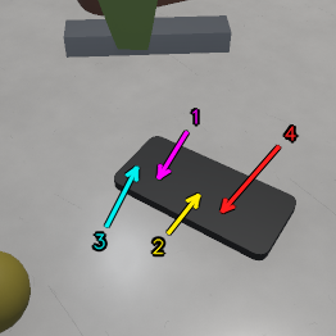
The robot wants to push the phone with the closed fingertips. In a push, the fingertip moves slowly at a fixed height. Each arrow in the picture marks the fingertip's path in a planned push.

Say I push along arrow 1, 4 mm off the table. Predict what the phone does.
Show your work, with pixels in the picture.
The push goes from [186, 132] to [159, 177].
In the picture, it goes mostly down.
The center of mass is at [202, 192].
The push's line passes left of the center of mass.
Pushing down, left of the center of mass, turns it counterclockwise.
Answer: It slides, and turns counterclockwise by about 30° (seen from above).
